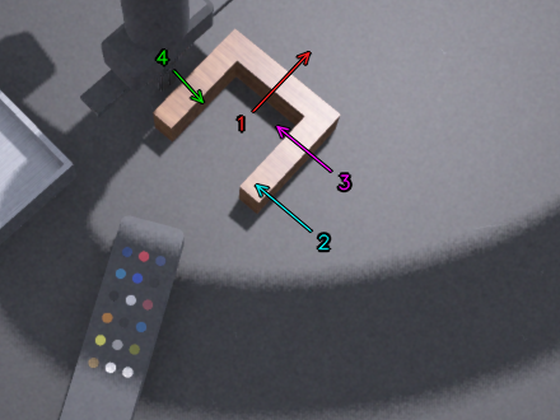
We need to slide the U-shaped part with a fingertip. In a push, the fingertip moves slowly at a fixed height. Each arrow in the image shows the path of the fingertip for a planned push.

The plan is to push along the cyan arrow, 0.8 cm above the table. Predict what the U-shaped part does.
It slides, and turns clockwise by about 10° (seen from above).
